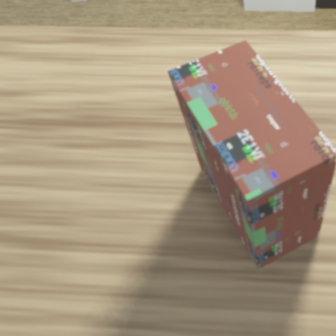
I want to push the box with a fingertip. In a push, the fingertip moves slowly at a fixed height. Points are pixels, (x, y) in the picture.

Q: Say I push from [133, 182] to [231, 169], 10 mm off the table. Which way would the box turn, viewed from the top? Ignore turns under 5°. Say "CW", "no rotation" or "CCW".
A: CW

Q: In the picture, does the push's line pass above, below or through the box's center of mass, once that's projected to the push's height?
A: Above it

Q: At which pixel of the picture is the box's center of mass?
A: [252, 163]

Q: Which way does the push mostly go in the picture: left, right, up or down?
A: right
